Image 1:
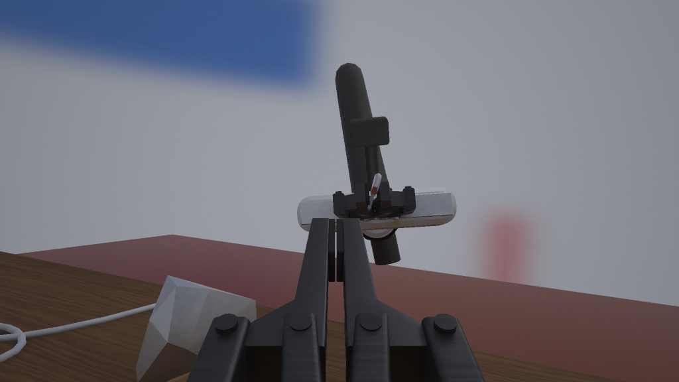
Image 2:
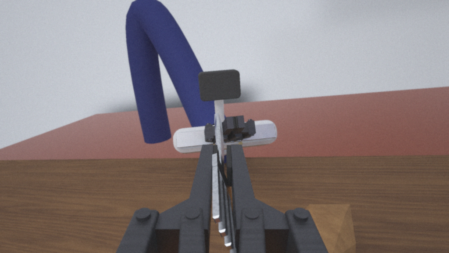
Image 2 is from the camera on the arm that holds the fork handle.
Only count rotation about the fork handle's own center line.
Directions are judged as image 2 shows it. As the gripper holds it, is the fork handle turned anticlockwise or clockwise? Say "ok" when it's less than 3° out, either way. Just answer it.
Anticlockwise

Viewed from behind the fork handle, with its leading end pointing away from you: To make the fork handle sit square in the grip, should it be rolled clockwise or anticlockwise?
Clockwise
